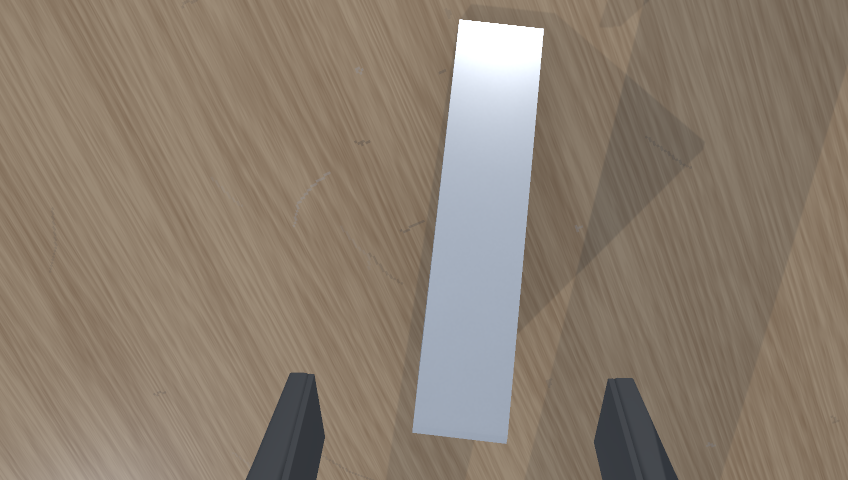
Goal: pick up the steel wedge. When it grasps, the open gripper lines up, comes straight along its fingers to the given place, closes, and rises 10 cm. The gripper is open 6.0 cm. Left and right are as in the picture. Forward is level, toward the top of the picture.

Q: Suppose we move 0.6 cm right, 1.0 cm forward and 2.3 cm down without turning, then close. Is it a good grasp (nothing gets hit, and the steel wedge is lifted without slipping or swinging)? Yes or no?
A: No

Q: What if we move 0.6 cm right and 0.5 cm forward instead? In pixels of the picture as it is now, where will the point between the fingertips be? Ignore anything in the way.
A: [485, 386]

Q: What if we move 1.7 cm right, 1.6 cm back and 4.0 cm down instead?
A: [515, 385]

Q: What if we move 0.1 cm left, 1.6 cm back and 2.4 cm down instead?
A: [452, 418]

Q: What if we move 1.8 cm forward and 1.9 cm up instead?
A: [462, 371]
